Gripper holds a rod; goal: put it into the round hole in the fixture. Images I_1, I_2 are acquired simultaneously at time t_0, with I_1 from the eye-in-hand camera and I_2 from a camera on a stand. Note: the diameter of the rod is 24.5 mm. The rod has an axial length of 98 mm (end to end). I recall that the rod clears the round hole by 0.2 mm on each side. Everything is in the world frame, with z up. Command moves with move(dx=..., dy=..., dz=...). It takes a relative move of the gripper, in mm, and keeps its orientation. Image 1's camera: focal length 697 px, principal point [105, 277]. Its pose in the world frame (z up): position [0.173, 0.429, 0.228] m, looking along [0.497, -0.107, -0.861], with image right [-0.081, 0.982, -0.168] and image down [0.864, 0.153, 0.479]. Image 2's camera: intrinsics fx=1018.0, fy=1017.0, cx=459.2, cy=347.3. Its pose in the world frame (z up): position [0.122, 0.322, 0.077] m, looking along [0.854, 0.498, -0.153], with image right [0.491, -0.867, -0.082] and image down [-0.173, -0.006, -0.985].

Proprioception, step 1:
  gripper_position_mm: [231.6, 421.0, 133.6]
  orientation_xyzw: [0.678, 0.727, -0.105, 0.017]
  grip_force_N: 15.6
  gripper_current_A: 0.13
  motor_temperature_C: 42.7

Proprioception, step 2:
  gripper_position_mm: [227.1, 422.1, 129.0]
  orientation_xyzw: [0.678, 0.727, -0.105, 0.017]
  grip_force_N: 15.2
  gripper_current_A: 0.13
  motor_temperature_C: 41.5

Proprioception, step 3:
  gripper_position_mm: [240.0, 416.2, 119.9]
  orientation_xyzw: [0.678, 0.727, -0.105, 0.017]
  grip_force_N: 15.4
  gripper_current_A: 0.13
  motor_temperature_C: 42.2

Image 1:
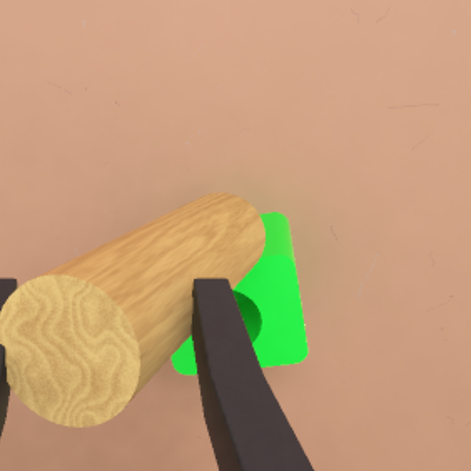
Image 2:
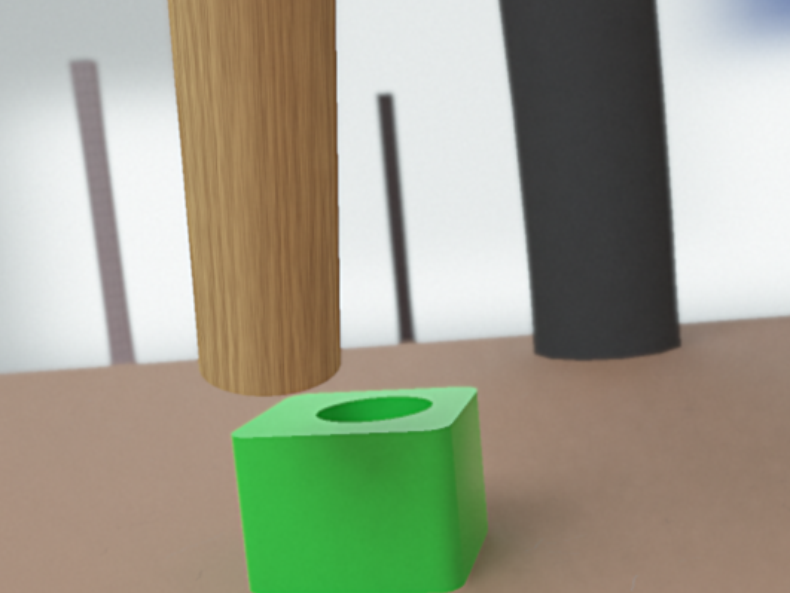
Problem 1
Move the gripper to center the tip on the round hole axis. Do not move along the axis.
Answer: move(dx=38.6, dy=6.5, dz=0.0)

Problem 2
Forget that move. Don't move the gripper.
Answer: move(dx=0.0, dy=0.0, dz=0.0)
